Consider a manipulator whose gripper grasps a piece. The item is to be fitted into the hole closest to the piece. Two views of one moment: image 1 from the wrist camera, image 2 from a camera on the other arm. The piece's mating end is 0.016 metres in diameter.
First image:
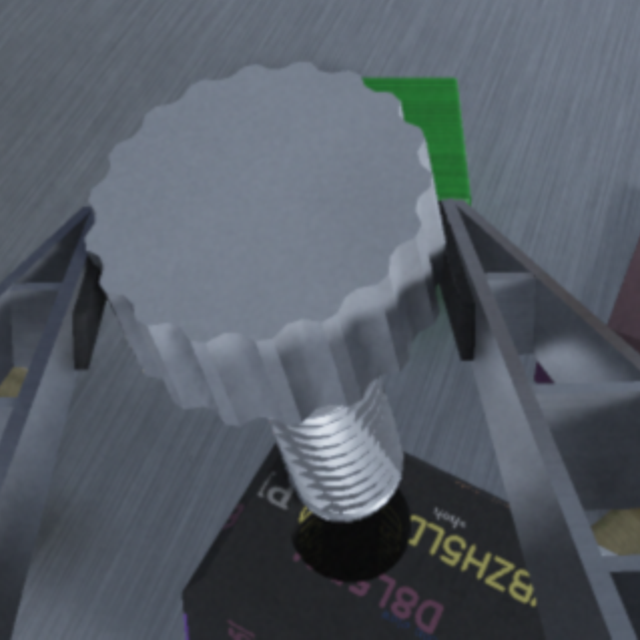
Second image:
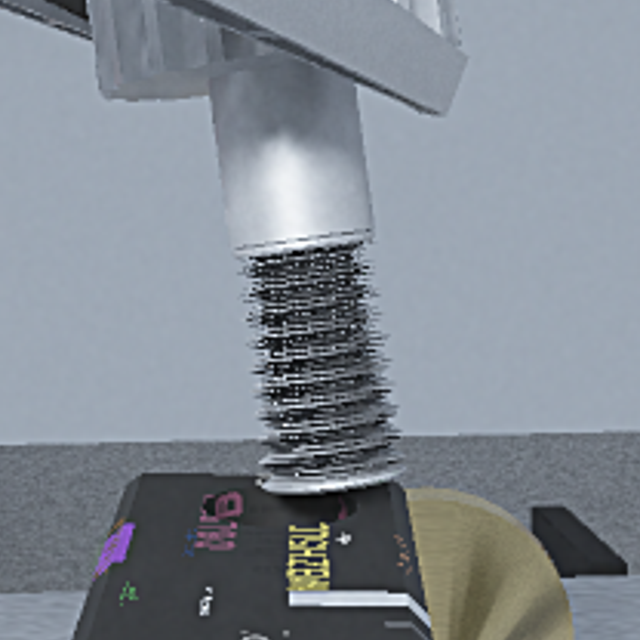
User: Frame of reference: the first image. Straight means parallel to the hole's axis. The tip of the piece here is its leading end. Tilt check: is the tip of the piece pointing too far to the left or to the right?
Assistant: right
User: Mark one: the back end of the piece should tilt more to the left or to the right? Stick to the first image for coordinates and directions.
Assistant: right
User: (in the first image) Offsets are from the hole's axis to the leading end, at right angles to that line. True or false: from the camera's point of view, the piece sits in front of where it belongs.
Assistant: False
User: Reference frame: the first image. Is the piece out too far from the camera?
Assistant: Yes
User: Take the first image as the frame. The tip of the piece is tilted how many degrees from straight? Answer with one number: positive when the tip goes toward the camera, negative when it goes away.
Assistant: -4.0°
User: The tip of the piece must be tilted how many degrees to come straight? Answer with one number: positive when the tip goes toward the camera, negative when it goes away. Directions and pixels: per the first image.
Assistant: +4.0°
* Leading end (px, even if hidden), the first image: (347, 466)
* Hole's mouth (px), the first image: (350, 521)
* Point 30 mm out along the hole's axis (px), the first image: (356, 383)
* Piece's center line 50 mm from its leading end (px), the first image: (273, 240)
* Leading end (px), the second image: (335, 483)
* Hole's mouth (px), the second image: (279, 505)
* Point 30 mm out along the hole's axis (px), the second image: (281, 222)
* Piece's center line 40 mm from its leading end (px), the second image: (284, 109)
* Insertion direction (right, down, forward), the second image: [0.00, 0.97, 0.23]
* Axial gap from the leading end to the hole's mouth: 2 mm
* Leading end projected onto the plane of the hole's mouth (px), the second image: (335, 497)
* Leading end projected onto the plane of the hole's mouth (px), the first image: (347, 473)
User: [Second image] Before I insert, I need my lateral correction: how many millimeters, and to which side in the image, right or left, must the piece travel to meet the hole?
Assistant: 6 mm, left
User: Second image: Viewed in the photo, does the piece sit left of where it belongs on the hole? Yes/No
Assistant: No
